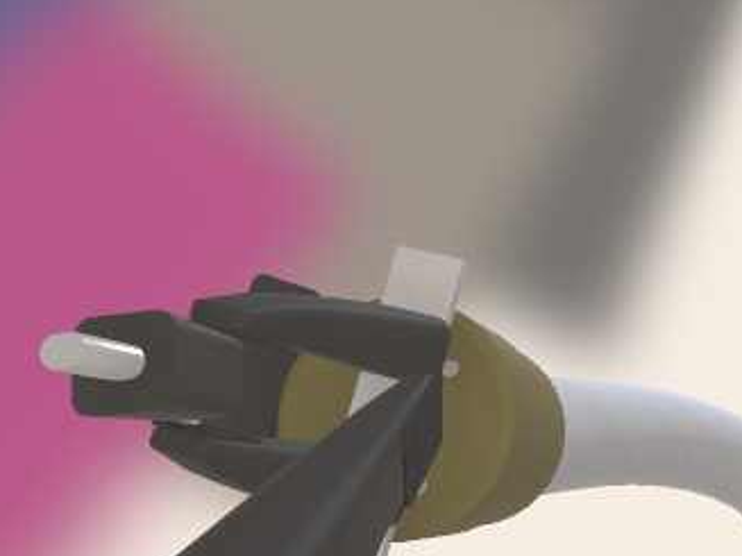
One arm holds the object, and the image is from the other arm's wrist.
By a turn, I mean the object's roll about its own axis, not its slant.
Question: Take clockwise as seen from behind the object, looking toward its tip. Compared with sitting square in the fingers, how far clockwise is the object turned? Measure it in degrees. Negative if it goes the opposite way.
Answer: +19
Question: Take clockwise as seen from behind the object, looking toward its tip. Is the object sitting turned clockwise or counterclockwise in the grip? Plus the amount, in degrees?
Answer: clockwise, 19°
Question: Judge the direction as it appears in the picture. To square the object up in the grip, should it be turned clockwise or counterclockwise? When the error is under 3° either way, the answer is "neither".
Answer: clockwise
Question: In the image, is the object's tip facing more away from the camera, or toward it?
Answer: toward
